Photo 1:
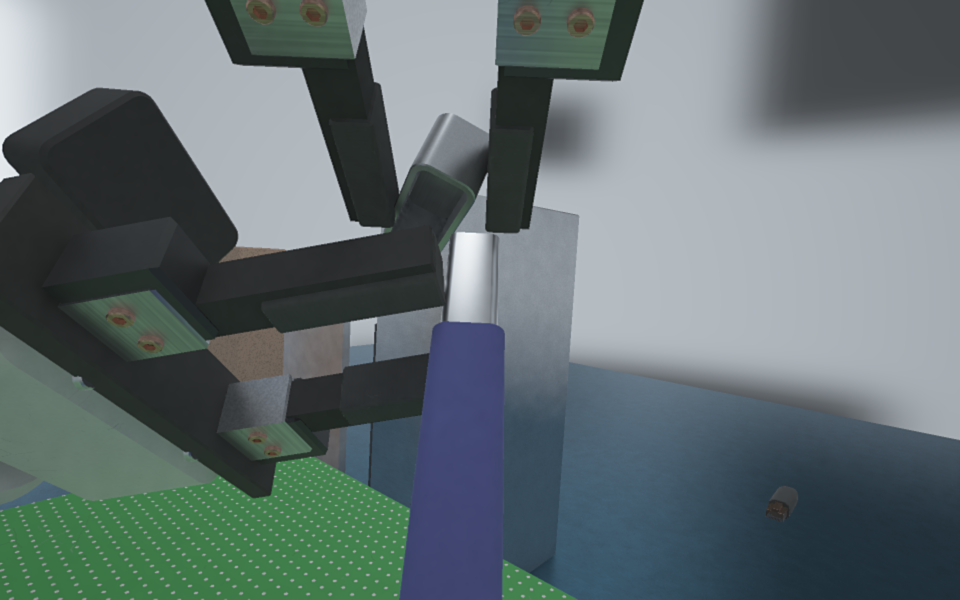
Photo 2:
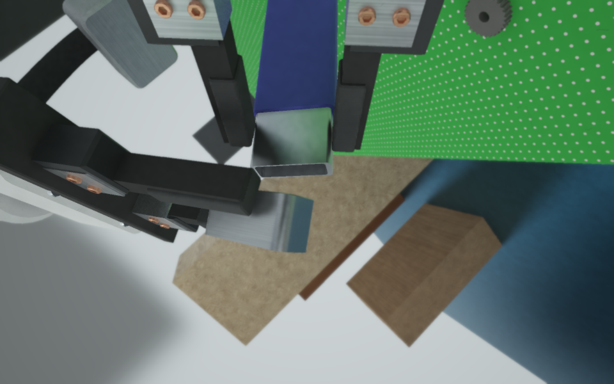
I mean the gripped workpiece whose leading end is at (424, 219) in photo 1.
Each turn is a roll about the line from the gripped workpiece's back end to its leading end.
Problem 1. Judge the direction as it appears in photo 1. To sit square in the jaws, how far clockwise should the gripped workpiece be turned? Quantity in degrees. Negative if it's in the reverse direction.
-21
